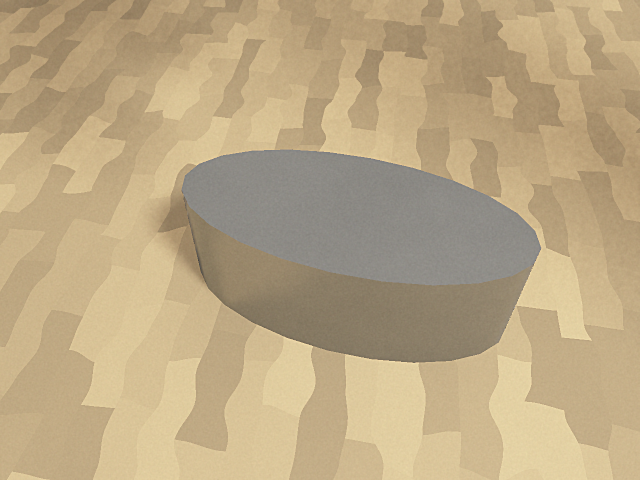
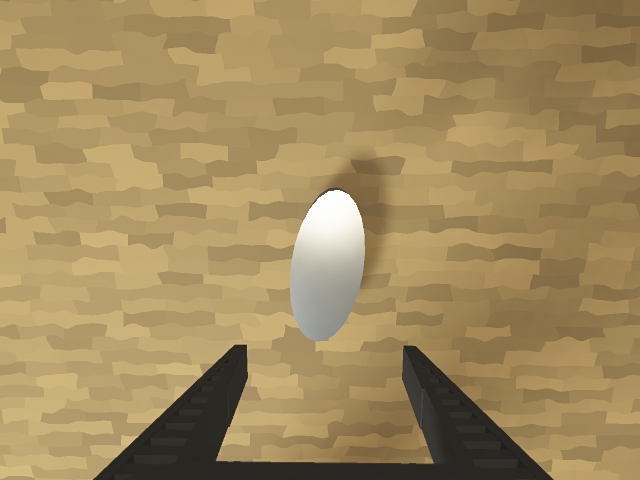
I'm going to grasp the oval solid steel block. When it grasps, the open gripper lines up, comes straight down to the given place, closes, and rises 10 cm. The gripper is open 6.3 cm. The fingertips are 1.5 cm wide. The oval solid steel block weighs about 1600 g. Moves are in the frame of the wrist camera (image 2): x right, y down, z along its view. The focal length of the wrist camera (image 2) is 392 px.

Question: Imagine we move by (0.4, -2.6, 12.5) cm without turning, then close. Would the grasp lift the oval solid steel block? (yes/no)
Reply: no
